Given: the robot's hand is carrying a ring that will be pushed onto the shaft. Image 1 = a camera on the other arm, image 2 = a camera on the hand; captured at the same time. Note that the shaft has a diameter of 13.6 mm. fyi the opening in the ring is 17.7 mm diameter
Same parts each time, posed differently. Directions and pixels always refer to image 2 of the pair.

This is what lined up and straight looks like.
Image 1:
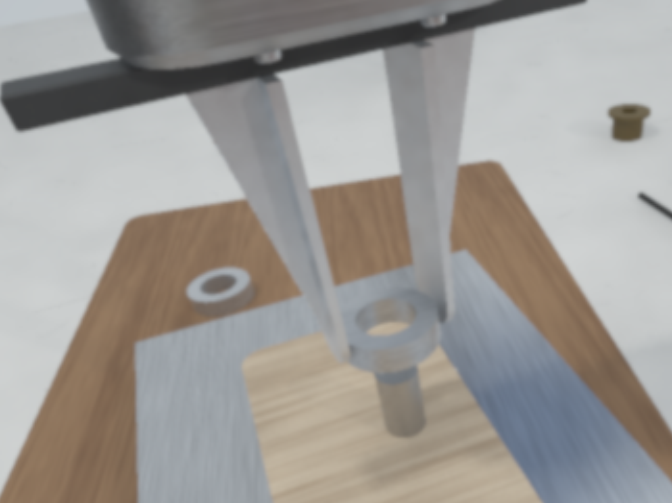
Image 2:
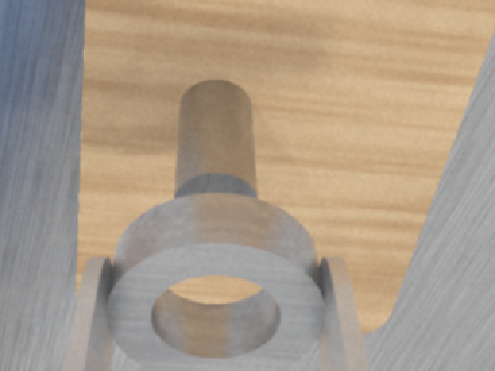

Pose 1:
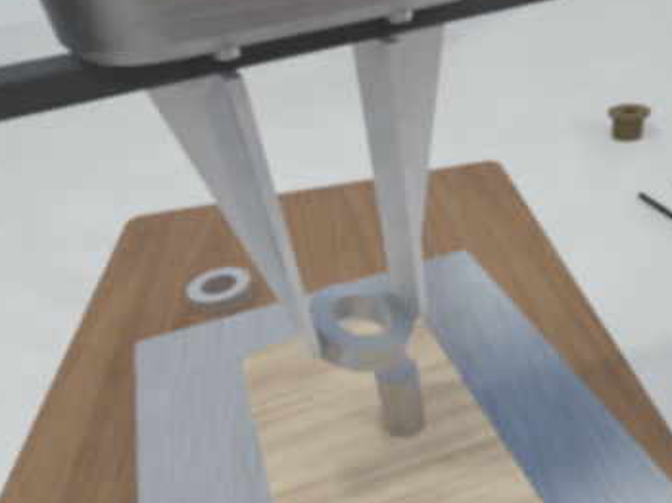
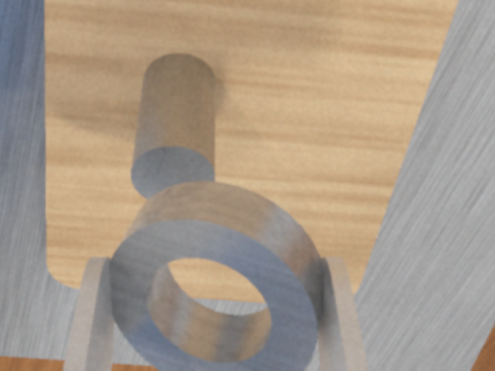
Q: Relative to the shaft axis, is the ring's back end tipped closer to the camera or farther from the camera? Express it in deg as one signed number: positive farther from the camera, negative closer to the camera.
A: -10
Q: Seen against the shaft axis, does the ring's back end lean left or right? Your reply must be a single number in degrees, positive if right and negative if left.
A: -16
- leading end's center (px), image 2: (223, 266)
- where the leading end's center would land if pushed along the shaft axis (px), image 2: (223, 193)

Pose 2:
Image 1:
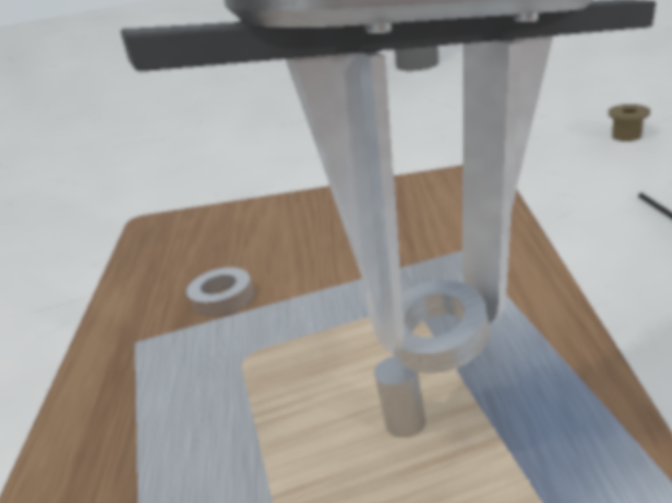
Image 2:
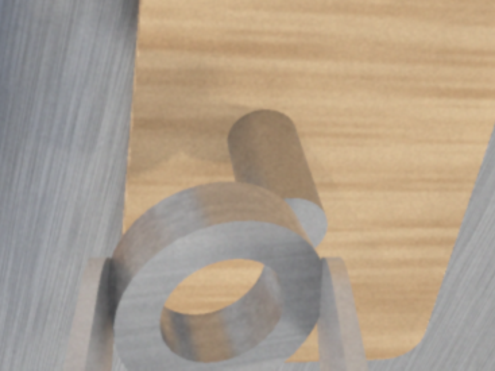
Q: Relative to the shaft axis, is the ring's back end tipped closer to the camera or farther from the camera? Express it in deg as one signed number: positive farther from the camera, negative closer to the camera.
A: -3
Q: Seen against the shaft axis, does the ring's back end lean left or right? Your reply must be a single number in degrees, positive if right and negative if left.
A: 9
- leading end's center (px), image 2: (208, 266)
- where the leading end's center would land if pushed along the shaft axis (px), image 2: (201, 216)

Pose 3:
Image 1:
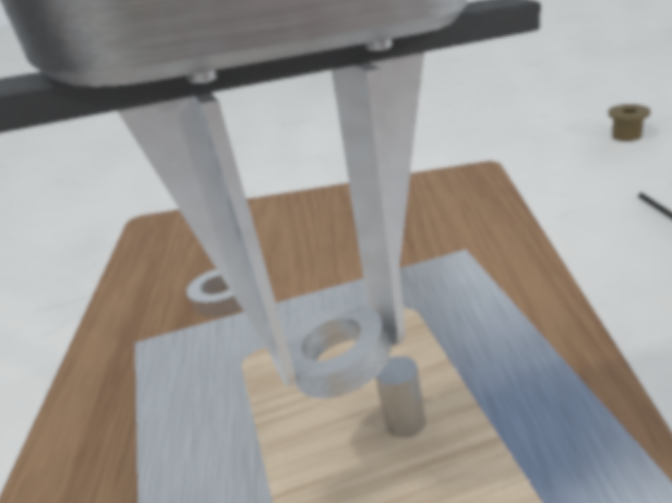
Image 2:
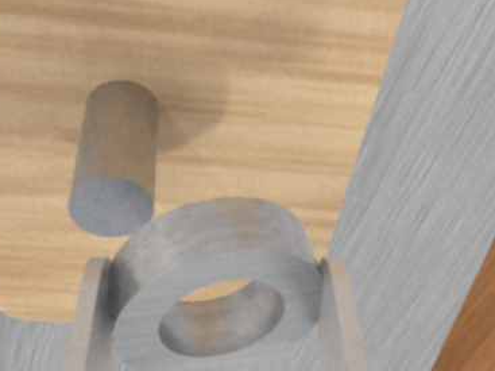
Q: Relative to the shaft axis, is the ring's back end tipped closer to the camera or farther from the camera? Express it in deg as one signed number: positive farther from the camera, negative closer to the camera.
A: 3
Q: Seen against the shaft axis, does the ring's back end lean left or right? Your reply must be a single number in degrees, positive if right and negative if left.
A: 10
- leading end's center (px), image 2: (210, 264)
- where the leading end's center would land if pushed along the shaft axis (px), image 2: (208, 207)
